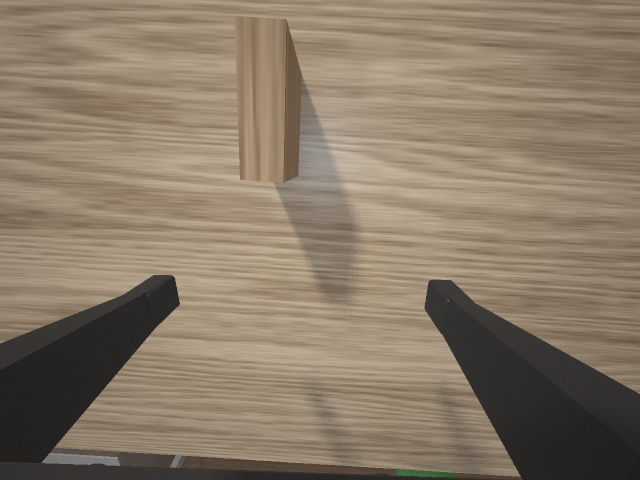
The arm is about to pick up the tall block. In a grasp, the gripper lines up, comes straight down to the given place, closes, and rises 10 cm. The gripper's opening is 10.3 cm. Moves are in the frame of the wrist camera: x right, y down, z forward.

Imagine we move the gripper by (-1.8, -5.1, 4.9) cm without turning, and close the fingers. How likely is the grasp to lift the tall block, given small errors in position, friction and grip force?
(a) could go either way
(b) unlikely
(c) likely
a
